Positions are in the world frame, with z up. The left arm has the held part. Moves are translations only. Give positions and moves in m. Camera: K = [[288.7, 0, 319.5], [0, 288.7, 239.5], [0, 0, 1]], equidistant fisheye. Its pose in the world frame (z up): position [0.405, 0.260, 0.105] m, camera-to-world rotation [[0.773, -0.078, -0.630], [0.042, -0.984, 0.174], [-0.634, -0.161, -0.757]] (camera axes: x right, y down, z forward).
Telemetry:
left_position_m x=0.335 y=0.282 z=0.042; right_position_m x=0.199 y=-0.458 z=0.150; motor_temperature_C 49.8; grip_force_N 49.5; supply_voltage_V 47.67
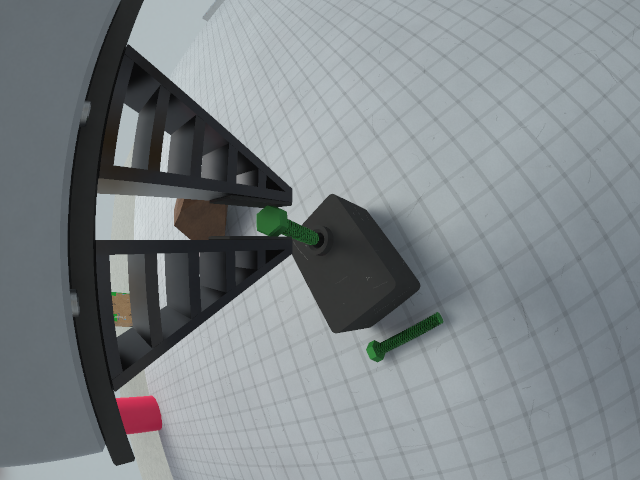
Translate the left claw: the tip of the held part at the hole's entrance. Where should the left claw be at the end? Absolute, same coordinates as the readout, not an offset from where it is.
x=0.332 y=0.283 z=0.037
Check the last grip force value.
49.5 N
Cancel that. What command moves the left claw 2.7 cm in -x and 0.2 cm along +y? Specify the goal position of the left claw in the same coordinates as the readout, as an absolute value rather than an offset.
x=0.308 y=0.284 z=0.042
